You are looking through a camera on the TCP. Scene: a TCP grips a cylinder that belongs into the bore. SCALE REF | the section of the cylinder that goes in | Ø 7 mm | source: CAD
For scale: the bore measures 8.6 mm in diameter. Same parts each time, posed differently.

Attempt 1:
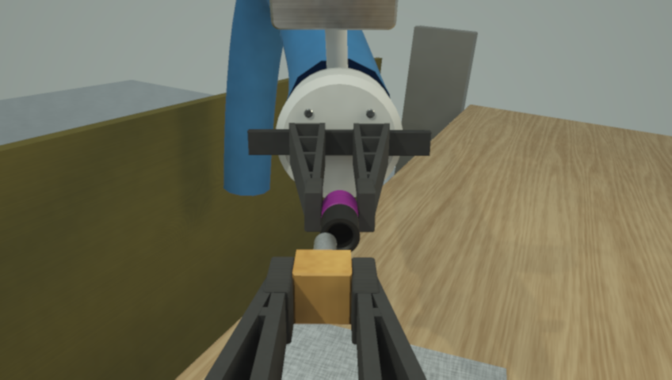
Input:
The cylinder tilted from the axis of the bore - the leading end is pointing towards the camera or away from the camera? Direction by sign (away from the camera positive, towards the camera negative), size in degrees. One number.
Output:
0
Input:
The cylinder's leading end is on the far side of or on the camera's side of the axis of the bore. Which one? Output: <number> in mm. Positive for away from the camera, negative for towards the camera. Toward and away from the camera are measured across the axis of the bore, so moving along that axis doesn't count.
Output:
0
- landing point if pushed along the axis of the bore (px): (325, 237)
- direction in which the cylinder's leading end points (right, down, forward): [0.01, -0.32, 0.95]

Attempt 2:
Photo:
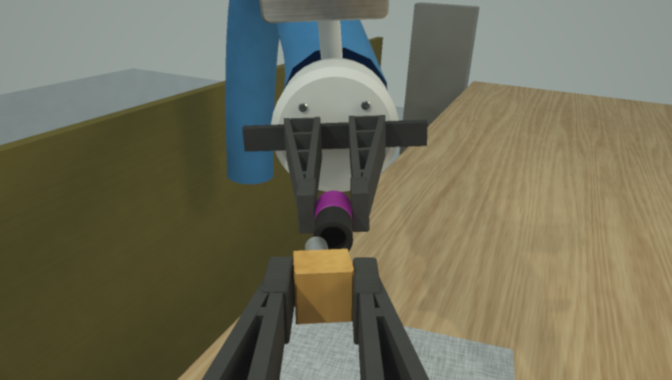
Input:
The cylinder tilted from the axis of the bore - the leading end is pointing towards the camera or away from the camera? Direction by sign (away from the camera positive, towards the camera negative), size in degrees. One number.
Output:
6
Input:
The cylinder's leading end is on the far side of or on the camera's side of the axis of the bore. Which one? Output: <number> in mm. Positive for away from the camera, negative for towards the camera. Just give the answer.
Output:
1
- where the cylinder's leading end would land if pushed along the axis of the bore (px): (316, 242)
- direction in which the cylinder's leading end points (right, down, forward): [-0.10, -0.27, 0.96]

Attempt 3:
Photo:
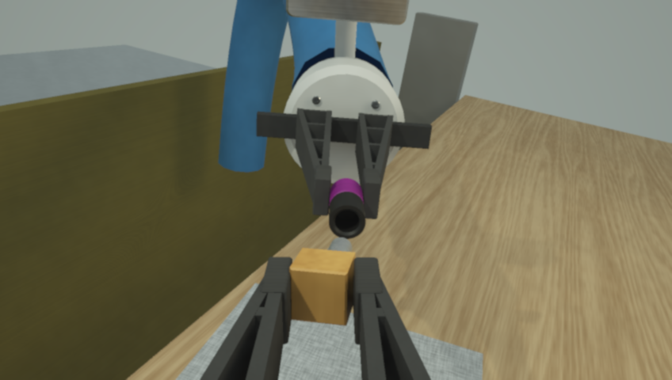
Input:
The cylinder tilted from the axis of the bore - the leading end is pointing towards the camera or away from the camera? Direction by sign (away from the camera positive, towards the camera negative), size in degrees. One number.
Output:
6
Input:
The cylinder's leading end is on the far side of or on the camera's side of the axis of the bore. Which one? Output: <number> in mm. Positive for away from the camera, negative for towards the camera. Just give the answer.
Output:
0
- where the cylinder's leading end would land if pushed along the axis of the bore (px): (341, 221)
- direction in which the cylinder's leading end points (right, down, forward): [0.19, -0.26, 0.95]

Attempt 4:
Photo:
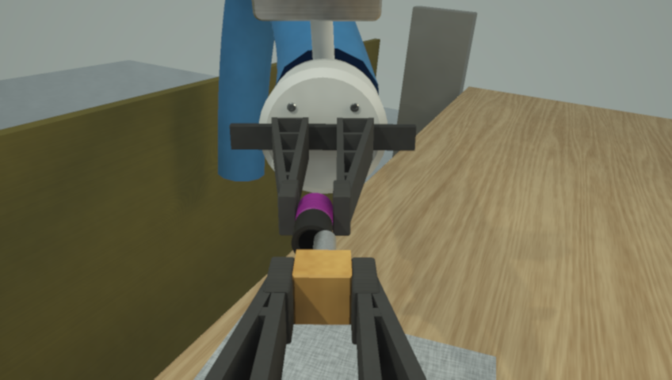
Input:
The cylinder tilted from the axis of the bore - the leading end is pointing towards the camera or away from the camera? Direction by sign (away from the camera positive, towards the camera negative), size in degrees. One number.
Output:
0
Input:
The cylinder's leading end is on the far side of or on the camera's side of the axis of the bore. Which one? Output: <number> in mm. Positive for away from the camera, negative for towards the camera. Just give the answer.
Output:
-2
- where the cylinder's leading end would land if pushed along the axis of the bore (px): (325, 239)
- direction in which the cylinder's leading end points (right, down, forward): [0.01, -0.36, 0.93]
